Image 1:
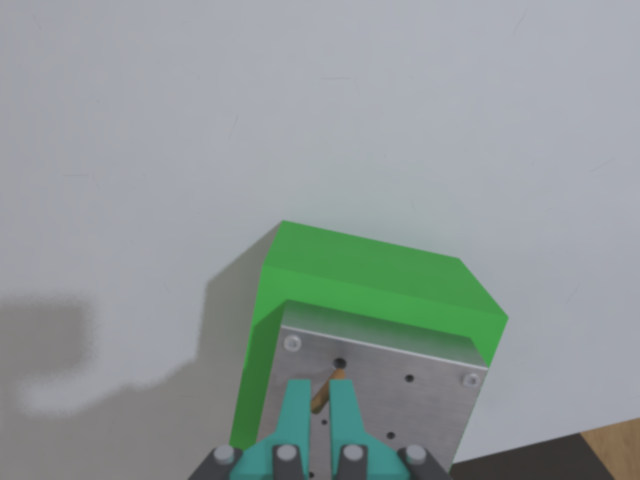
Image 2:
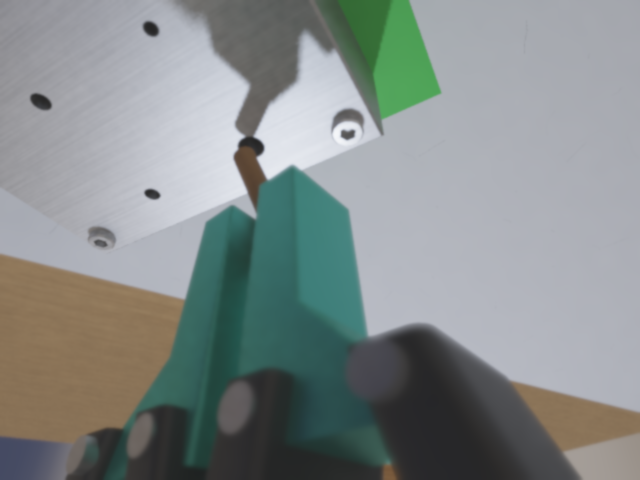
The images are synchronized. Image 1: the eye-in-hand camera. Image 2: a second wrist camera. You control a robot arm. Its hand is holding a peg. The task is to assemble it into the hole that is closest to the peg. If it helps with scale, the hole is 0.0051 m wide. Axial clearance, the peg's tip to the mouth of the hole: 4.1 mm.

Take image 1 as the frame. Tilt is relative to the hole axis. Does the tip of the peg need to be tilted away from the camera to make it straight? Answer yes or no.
no
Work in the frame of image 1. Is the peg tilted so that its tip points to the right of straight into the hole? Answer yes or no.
yes
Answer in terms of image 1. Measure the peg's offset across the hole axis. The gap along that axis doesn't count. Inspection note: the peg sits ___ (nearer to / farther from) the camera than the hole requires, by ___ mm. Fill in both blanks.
Farther from, 1.5 mm
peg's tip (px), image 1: (339, 374)
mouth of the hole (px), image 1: (339, 364)
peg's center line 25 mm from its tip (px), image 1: (316, 405)
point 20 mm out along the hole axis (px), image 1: (340, 399)
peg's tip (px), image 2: (243, 156)
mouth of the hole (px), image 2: (251, 147)
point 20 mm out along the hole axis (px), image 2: (241, 223)
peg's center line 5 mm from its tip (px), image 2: (251, 171)
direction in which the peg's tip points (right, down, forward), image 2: [-0.37, -0.69, 0.62]
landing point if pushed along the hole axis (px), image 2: (245, 142)
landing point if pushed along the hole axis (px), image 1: (339, 367)
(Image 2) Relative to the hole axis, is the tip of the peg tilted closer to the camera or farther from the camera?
farther
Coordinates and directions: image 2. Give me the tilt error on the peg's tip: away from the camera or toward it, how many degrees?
Away from the camera, 8°
